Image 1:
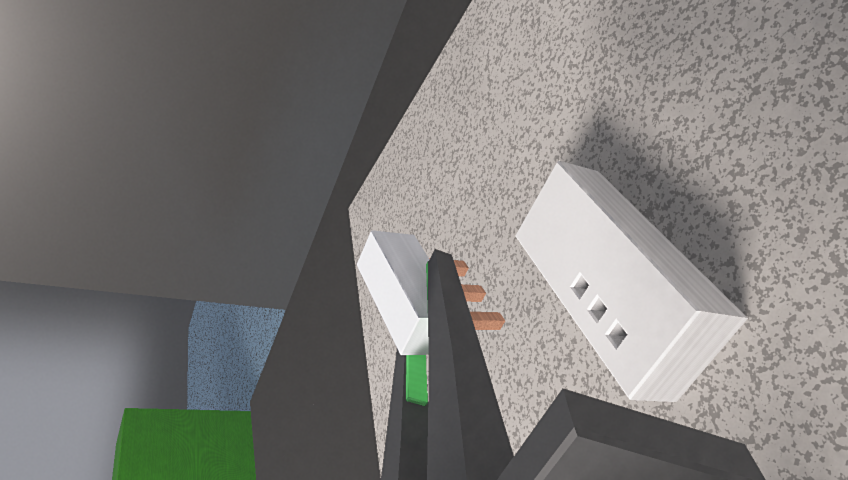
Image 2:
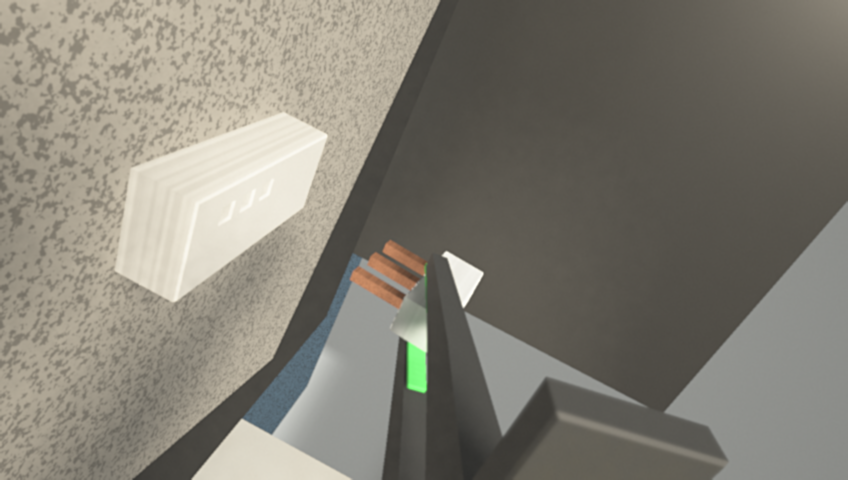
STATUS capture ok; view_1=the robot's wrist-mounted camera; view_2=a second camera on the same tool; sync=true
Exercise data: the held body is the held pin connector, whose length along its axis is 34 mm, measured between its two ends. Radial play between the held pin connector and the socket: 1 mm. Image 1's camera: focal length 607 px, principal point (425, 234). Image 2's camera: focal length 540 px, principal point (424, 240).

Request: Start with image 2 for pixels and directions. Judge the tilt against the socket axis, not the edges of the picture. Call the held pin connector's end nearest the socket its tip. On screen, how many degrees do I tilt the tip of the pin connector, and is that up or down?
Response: 3°, down

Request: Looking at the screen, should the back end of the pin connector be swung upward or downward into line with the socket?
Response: upward

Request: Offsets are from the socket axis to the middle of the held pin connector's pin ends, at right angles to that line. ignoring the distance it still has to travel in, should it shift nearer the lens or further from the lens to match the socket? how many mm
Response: nearer the lens, 0.6 mm

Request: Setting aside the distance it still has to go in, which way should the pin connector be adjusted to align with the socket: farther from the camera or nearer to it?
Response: Nearer

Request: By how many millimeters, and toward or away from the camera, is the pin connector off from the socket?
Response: 0.6 mm away from the camera.

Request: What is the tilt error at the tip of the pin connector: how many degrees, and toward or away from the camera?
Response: 5° away from the camera

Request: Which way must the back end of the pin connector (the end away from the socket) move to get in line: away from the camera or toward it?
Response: Away from the camera

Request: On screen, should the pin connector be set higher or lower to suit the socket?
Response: lower
